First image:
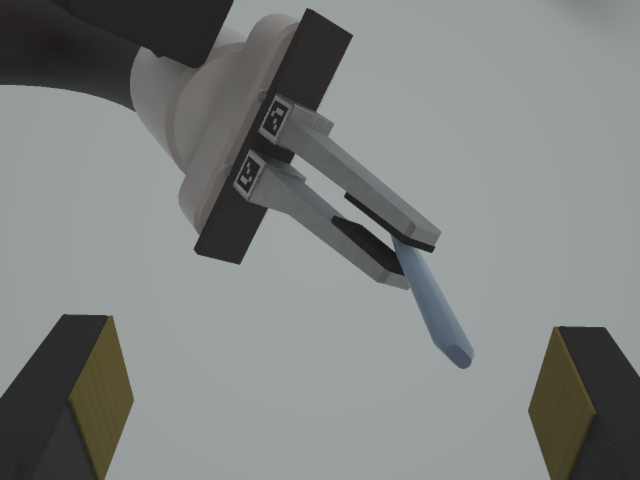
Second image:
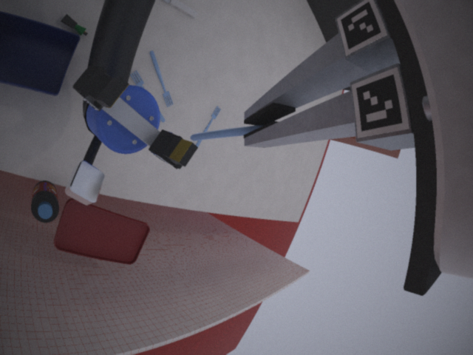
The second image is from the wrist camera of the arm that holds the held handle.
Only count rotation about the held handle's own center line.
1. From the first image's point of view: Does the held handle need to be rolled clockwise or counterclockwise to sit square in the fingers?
Counterclockwise
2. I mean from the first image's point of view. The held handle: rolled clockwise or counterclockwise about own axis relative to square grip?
Clockwise
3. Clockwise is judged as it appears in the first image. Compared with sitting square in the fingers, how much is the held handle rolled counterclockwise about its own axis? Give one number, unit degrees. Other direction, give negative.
-20
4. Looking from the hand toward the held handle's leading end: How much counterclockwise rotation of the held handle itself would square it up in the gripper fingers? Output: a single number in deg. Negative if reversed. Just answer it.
-20
